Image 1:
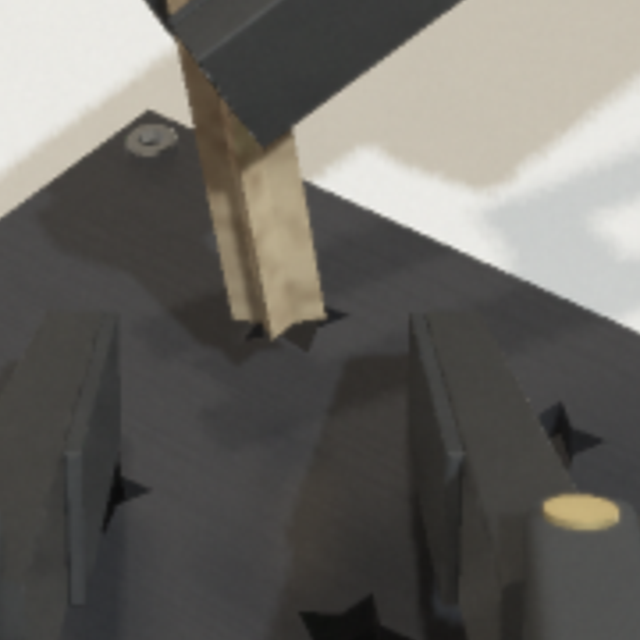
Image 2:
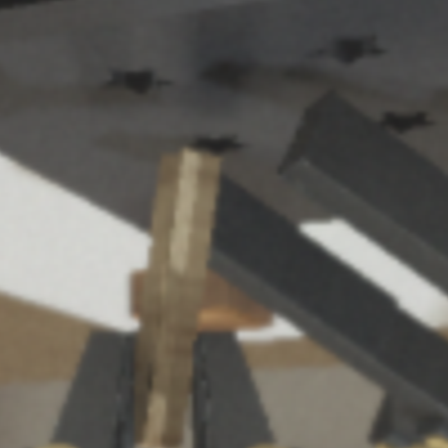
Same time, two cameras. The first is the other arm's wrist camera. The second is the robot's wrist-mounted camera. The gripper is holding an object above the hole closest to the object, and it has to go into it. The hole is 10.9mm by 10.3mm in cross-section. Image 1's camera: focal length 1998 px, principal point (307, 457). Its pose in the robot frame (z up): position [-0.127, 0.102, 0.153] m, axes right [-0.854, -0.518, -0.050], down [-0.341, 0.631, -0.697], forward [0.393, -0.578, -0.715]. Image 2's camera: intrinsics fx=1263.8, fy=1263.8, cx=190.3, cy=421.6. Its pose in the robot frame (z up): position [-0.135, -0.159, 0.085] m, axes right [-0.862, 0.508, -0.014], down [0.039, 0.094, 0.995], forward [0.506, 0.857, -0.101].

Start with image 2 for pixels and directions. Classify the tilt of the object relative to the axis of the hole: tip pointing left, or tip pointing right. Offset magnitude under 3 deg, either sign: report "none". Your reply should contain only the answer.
right
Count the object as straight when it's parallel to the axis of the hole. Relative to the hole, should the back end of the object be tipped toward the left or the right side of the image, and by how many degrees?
Toward the right side, 7 degrees
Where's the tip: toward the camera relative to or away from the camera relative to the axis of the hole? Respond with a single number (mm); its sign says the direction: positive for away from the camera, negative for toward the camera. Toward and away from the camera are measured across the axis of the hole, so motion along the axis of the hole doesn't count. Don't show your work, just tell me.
4.6
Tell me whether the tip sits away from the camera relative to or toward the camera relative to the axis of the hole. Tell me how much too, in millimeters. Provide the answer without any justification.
away, 4.6 mm
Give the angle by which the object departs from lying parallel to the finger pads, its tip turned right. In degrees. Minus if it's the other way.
8
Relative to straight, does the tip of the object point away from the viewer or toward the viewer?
toward
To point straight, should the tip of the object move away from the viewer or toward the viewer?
away
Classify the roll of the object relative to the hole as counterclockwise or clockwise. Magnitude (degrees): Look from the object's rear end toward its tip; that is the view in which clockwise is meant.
clockwise, 24 deg
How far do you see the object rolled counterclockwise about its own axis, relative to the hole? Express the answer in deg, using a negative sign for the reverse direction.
-24
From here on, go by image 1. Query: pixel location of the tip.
(281, 308)
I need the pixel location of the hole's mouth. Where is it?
(292, 315)
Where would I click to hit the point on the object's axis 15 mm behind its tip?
(256, 172)
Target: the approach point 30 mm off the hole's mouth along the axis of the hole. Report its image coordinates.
(273, 61)
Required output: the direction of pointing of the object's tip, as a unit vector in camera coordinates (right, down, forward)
[0.14, 0.75, 0.65]
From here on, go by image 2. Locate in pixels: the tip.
(194, 158)
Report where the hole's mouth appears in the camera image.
(136, 80)
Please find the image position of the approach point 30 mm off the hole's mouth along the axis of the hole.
(132, 297)
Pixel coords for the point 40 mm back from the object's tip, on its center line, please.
(155, 443)
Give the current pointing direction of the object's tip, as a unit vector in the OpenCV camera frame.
[0.13, -0.99, 0.06]
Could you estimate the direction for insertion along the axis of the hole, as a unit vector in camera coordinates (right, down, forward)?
[0.01, -0.99, 0.10]
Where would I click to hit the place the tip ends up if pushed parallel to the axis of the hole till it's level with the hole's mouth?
(195, 94)
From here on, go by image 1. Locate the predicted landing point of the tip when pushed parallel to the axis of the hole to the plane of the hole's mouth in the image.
(287, 381)
